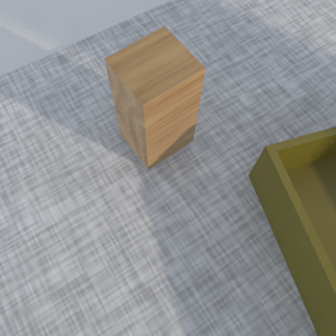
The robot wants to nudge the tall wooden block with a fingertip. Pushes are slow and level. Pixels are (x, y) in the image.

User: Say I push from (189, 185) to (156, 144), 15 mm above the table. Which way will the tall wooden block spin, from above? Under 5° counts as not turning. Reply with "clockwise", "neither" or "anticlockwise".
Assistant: clockwise
